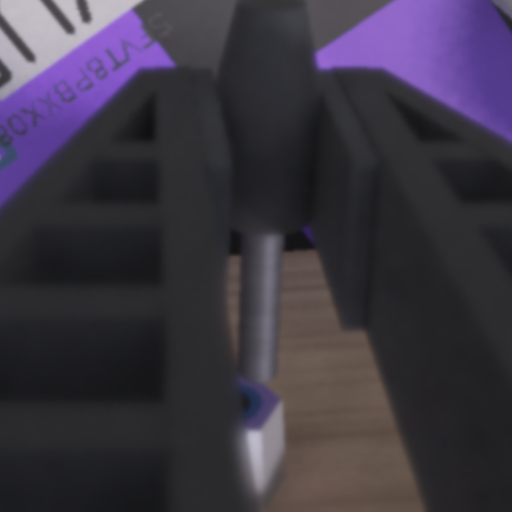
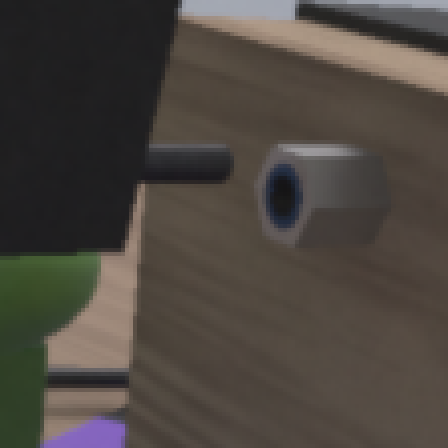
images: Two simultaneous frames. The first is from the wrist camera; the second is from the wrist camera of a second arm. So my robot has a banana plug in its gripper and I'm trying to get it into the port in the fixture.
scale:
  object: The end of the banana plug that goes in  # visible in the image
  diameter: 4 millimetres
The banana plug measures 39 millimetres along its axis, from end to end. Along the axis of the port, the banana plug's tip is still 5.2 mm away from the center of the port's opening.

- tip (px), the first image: [256, 376]
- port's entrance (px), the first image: [229, 403]
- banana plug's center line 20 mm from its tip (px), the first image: [263, 193]
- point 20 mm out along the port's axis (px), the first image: [217, 232]
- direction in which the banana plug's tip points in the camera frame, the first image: [0.00, 0.95, 0.31]
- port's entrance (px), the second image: [283, 196]
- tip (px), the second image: [227, 163]
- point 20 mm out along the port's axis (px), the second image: [104, 199]
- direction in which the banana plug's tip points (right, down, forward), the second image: [0.86, -0.07, 0.51]
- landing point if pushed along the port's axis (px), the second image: [271, 162]
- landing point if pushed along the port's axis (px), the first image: [259, 419]
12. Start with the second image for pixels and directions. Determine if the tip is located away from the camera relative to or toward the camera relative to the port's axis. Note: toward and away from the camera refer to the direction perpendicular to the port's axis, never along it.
away
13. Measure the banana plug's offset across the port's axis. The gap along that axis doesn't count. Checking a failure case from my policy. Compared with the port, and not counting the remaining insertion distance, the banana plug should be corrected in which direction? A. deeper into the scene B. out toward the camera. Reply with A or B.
B
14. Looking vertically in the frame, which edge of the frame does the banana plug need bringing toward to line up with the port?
The bottom edge
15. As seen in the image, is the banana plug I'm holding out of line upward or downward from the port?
upward
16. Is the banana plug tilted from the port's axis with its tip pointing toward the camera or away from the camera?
toward
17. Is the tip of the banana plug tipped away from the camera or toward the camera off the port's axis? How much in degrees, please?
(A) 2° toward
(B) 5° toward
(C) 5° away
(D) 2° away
B
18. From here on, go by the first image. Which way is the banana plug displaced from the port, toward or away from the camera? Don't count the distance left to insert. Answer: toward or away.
toward
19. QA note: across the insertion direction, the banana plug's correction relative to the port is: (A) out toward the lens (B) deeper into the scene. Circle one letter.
B
